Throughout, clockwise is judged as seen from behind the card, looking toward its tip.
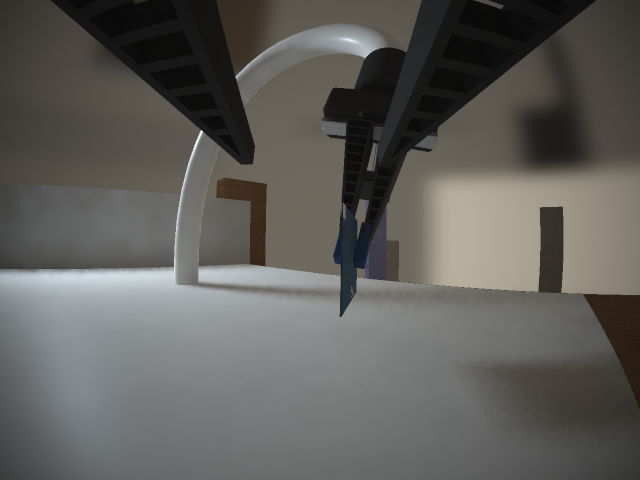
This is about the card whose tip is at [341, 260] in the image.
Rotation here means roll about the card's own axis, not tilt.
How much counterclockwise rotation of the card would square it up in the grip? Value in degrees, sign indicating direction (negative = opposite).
+10
